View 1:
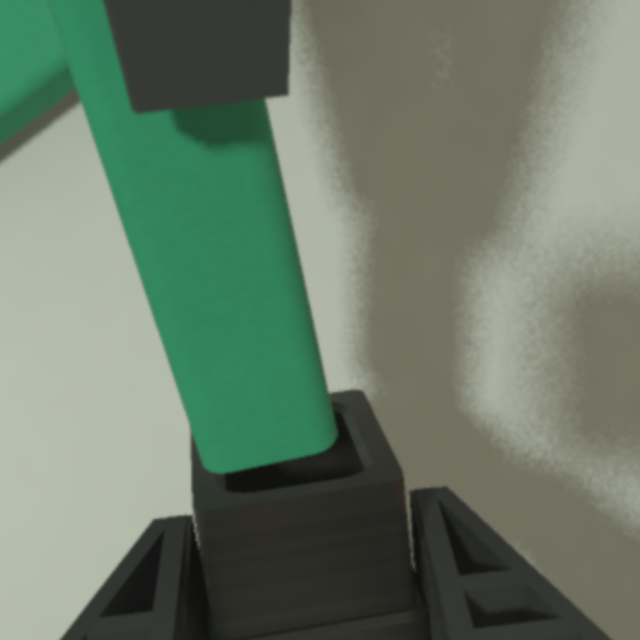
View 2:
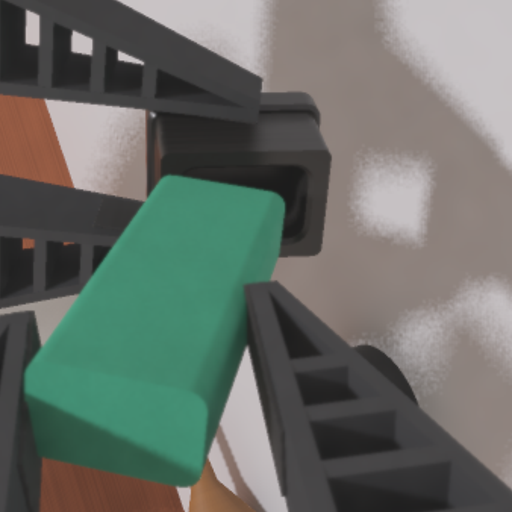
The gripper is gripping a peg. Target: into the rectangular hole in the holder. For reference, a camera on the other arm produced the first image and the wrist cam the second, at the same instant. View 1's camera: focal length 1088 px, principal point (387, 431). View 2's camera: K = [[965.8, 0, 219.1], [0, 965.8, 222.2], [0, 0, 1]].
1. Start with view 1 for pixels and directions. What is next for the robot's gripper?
Swing the peg's back end 5.2° right and 19.4° farther from the camera, pivoting on its leading end. Roll it 2.6° counterclockwise, as seen from its back end. Move the peg 0.21 cm right and 0.61 cm farther from the camera. Then guide it straight in.
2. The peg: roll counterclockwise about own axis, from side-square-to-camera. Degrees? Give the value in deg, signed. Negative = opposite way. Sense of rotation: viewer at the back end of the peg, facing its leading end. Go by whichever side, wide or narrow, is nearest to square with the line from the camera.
-4.6
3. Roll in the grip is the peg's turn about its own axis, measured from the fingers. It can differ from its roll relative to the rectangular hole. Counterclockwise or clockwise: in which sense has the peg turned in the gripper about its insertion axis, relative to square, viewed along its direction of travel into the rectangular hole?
Clockwise
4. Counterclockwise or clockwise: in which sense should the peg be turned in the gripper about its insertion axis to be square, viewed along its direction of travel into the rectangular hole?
Counterclockwise
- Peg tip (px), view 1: (262, 395)
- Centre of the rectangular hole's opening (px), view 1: (287, 443)
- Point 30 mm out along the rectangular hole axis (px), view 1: (253, 197)
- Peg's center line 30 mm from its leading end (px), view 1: (198, 158)
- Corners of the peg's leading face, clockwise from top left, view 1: (194, 349), (314, 323), (340, 448), (202, 477)
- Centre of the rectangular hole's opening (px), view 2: (244, 206)
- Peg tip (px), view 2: (218, 221)
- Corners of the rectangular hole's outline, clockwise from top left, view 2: (180, 171), (311, 168), (303, 240), (179, 244)
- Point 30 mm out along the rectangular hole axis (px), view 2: (269, 299)
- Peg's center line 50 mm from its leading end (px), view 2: (139, 373)
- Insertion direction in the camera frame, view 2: [-0.12, -0.52, 0.85]
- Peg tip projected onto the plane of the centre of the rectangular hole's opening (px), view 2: (213, 197)
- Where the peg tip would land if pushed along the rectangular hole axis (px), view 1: (272, 464)
